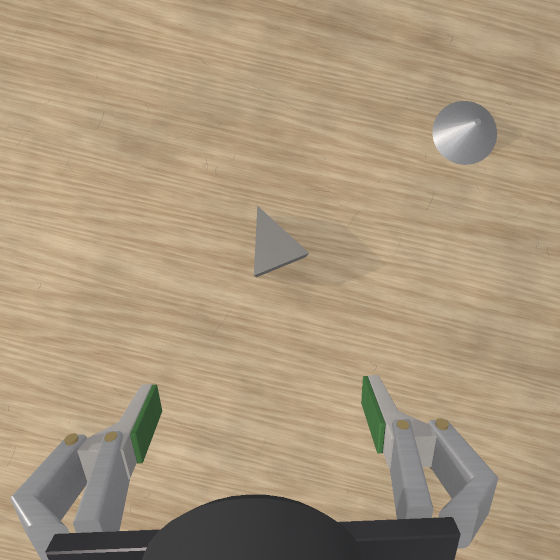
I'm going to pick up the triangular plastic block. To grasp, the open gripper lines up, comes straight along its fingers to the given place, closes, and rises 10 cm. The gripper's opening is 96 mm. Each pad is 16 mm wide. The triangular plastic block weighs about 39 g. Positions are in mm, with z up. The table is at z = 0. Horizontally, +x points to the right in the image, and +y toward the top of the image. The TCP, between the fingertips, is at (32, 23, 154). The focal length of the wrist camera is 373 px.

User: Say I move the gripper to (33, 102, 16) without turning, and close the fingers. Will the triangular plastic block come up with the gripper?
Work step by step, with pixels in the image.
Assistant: Open fingertips: (213, 258) and (325, 254)
Their height above the table: 16 mm
Way in: clear.
The fingers overlap it by 24 mm from their tips.
Width at the pads: 46 mm
Once gripped, the pads press on it head-on.
Weight: about 39 g
Center of mass: (273, 247)
The pads can hold that.
Answer: Yes.
